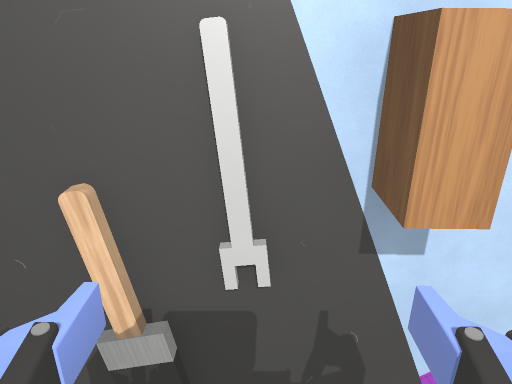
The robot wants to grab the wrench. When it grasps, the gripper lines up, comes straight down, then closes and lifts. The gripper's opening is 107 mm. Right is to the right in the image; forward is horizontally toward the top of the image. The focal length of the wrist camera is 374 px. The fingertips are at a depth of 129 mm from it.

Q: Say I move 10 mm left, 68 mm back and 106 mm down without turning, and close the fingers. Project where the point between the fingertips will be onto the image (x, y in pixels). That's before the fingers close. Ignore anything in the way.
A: (243, 284)

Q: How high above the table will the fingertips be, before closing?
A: 5 mm

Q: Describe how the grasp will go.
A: It's held firmly, and lifts cleanly.

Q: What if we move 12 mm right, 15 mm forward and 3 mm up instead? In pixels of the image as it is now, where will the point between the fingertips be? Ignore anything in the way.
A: (295, 276)

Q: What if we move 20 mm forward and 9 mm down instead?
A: (257, 243)
